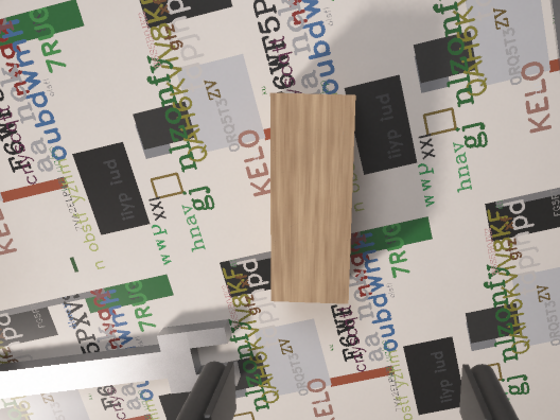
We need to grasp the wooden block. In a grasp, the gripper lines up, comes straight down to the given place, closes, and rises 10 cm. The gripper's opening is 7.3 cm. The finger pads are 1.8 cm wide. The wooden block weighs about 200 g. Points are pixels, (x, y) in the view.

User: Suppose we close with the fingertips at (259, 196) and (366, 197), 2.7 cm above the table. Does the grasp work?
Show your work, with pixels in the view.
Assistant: Way in: clear.
The fingers overlap it by 1.9 cm from their tips.
Width at the pads: 5.2 cm
Once gripped, the pads press on it head-on.
Weight: about 200 g
Center of mass: (313, 196), 0.2 cm horizontally from the middle of where it's gripped
The pads can hold that.
Answer: Yes
